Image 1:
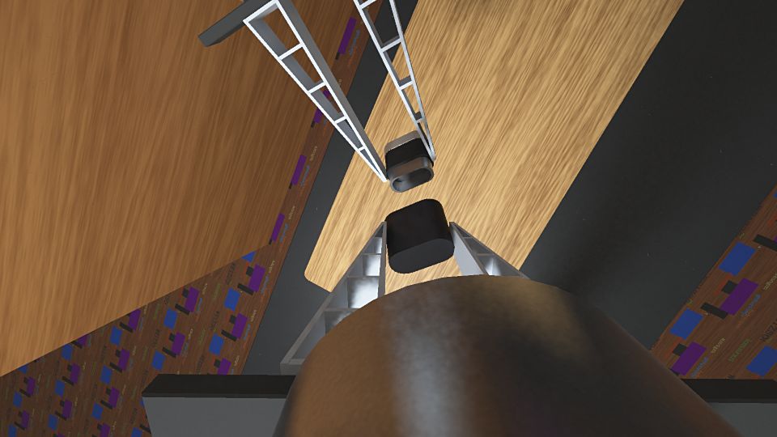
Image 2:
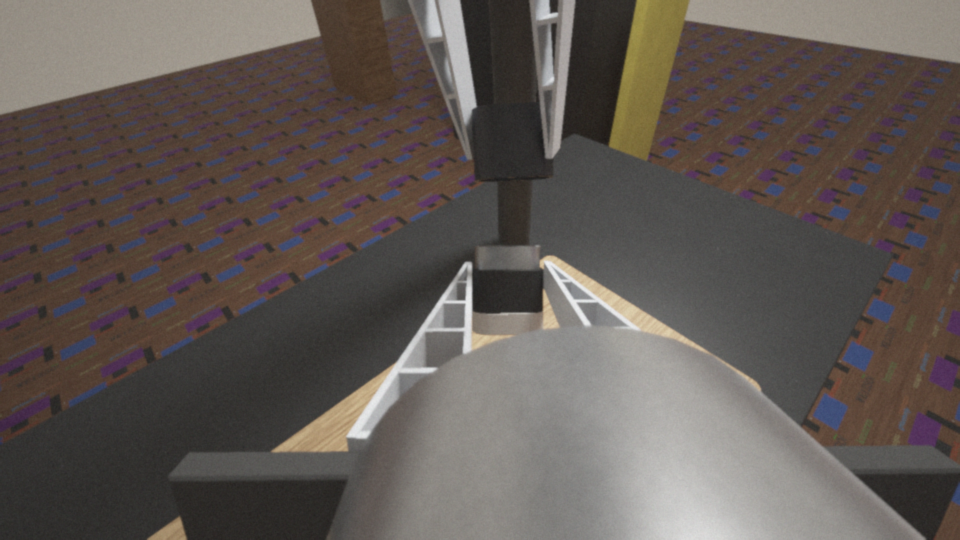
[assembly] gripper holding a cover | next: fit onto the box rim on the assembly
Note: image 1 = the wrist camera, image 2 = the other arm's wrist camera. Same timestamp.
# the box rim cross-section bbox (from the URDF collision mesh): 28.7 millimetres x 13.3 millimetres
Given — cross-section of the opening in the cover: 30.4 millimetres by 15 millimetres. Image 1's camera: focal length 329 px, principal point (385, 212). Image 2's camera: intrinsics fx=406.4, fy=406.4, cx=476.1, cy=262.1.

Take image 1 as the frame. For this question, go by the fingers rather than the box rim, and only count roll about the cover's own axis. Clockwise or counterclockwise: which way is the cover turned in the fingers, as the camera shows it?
counterclockwise
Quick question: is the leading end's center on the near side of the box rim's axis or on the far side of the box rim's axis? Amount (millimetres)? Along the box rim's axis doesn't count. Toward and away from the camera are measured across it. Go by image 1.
Far side, 1.7 mm
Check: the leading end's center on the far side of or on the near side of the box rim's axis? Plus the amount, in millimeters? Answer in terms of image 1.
Far side, 1.7 mm
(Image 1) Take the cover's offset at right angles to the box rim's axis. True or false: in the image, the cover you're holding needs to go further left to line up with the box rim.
False
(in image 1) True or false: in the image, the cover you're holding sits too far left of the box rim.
True
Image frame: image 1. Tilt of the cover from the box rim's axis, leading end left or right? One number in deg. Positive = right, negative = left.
-2
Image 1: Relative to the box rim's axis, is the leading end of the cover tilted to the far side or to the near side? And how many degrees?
Far side, 2°
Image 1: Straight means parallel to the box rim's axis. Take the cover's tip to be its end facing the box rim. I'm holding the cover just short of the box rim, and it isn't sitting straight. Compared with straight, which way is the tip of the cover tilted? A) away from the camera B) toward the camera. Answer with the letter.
A
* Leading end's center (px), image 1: (413, 216)
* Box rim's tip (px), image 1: (411, 180)
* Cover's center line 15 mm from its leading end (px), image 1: (417, 235)
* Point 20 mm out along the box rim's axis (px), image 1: (415, 202)
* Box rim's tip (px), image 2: (507, 246)
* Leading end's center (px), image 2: (513, 179)
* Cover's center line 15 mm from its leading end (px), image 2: (512, 144)
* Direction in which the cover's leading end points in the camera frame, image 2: [0.05, 0.99, 0.12]
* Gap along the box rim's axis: 29.2 mm
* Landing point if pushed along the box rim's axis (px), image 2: (513, 245)
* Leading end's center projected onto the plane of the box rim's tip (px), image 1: (408, 182)
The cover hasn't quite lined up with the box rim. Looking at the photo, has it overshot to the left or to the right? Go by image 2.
It has overshot to the right.
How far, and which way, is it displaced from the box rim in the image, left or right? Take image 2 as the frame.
2.8 mm right
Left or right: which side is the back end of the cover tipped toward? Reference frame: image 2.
Left
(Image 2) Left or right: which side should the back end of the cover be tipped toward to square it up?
Right
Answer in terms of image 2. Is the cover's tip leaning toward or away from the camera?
It's leaning away from the camera.
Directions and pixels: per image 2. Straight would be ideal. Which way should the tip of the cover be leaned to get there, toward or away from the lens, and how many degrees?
Toward the lens, 2°
